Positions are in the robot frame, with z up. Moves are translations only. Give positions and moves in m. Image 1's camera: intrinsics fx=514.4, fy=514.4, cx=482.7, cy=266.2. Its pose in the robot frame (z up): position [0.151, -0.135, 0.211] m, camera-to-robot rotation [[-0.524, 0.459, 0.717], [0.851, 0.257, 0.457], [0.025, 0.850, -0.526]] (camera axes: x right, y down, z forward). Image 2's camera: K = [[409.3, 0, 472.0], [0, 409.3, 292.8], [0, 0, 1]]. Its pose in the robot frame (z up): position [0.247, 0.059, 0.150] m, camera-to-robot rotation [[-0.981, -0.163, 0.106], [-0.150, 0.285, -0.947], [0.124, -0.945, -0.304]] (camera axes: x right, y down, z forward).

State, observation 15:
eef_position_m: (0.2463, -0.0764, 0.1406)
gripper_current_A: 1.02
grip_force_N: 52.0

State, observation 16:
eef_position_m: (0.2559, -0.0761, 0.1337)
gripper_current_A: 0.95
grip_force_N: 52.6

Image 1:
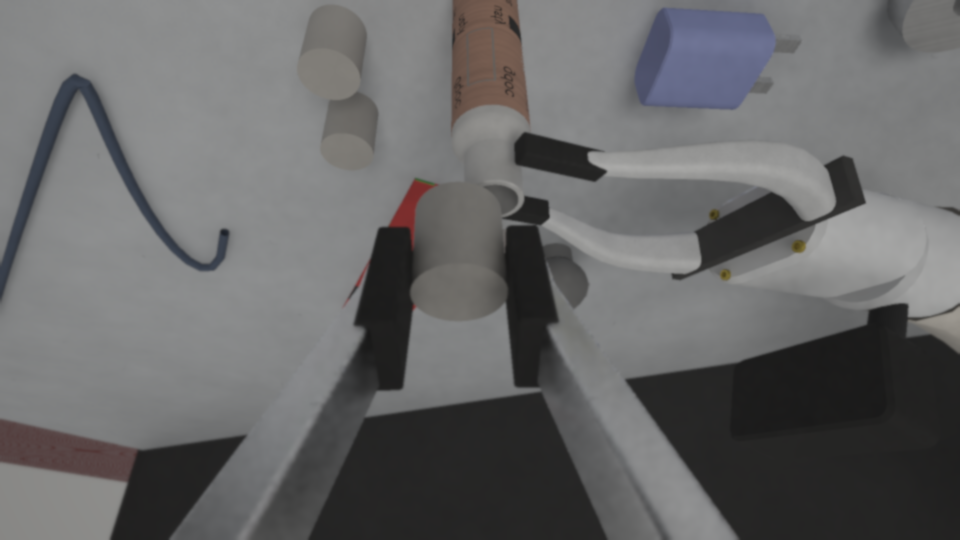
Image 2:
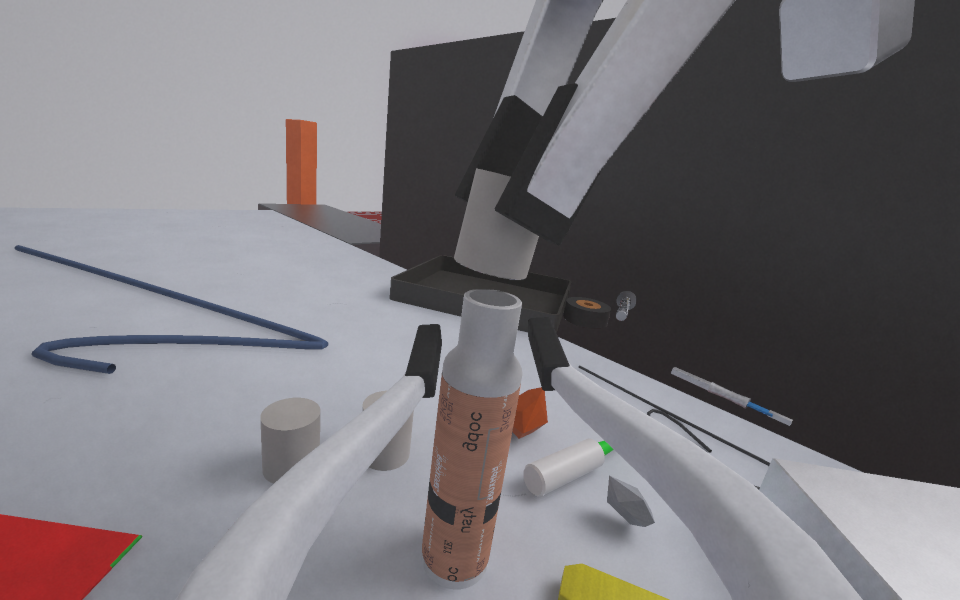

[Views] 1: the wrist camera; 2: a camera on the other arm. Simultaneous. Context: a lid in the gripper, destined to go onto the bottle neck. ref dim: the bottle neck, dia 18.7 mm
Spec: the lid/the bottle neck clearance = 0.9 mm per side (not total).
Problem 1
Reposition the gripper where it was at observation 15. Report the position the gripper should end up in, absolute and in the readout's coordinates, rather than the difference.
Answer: (0.2463, -0.0764, 0.1406)
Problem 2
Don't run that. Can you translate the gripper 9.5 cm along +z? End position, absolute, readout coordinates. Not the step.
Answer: (0.2559, -0.0761, 0.2287)
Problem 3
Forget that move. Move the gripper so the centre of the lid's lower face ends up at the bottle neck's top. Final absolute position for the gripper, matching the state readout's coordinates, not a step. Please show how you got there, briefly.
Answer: Now at (0.2559, -0.0761, 0.1337)
Move by (-0.0031, 0.0109, -0.0069)
x: 0.2559 - 0.0031 = 0.2528
y: -0.0761 + 0.0109 = -0.0652
z: 0.1337 - 0.0069 = 0.1268
=> (0.2528, -0.0652, 0.1268)
